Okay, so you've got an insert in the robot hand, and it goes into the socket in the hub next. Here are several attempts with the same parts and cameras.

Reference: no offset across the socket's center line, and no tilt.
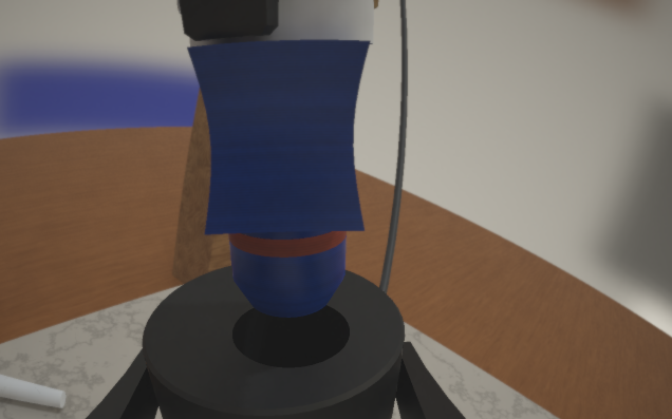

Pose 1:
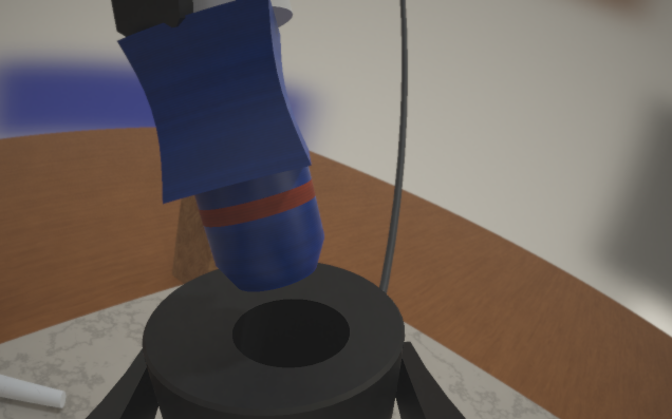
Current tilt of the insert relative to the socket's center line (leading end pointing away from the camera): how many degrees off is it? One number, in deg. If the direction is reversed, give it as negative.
-9
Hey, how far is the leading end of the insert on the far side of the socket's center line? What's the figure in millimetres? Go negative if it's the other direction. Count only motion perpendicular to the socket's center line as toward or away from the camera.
1
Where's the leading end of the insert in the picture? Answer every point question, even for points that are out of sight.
(276, 274)
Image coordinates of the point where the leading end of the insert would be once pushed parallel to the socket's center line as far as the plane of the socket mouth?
(279, 327)

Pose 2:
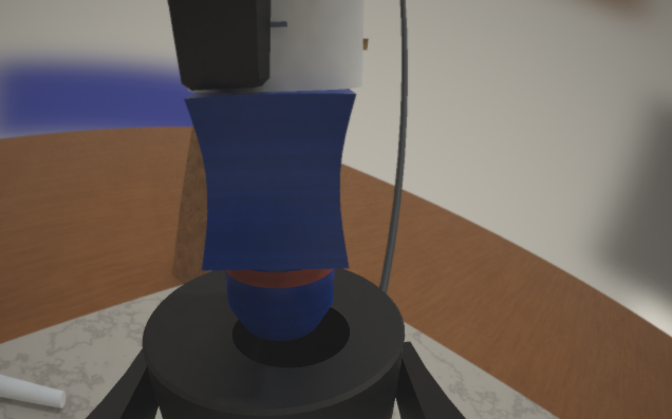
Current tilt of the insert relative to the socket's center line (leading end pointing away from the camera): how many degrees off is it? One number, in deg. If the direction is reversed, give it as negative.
0
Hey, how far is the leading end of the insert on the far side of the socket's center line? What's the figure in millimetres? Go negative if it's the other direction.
3
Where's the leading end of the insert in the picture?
(281, 317)
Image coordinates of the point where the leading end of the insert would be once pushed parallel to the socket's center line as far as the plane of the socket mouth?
(281, 323)
